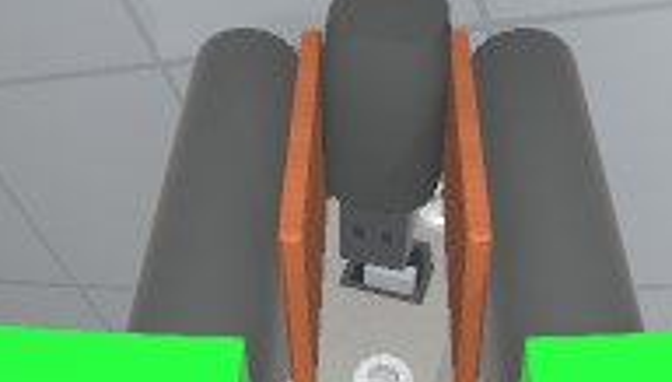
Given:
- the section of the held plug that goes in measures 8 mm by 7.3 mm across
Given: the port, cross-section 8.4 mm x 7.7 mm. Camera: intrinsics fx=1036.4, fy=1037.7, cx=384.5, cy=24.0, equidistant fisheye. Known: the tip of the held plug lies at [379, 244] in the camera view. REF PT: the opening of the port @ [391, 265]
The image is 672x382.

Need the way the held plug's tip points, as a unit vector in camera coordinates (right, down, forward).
[-0.03, 0.81, 0.59]
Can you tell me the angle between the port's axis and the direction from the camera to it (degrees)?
38.2
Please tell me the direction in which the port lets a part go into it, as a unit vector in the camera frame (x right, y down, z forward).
[-0.03, 0.78, 0.62]
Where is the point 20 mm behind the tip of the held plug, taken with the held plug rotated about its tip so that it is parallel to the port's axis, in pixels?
[384, 129]
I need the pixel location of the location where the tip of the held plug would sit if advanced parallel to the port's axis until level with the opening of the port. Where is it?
[378, 262]
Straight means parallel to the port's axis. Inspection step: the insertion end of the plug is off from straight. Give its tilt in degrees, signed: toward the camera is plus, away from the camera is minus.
2.3°
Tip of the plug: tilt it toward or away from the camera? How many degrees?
Away, 2.3°
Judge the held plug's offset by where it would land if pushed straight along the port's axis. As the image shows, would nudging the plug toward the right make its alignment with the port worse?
No
